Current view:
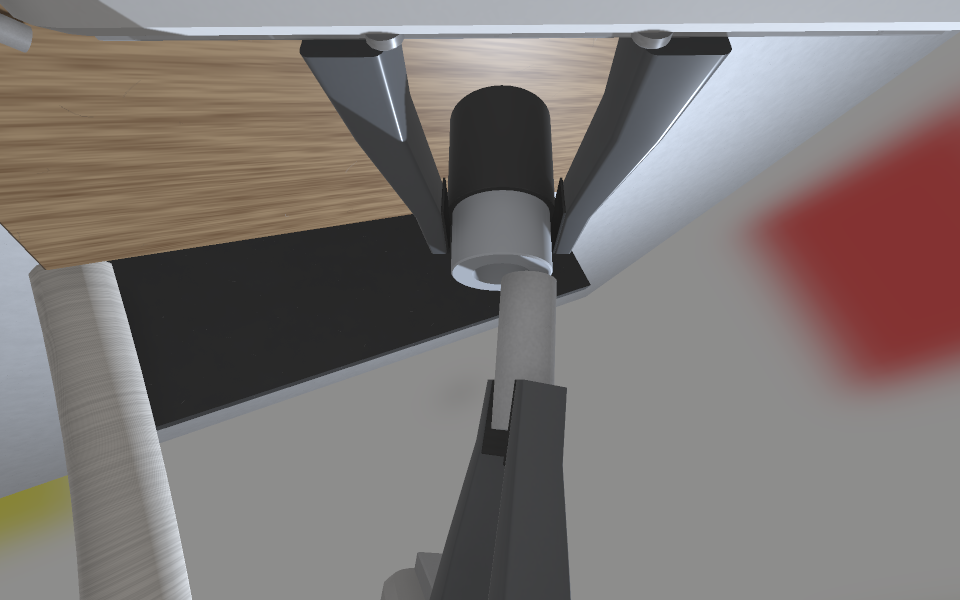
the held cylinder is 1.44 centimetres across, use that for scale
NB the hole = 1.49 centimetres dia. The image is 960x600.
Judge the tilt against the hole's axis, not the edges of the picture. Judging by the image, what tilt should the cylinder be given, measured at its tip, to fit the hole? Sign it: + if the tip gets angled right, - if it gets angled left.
-4.1°
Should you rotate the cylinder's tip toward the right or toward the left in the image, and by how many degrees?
Toward the left, 4.1°
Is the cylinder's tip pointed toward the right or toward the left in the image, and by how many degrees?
Toward the right, 4.1°
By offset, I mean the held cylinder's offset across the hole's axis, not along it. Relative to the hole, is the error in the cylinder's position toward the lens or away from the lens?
Away from the lens
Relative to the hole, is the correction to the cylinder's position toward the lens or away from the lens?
Toward the lens
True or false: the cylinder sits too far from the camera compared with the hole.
True
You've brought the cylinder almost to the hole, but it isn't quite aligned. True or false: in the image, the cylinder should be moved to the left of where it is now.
True
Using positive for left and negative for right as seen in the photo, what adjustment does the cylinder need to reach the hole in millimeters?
+7.1 mm
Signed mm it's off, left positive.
-7.1 mm
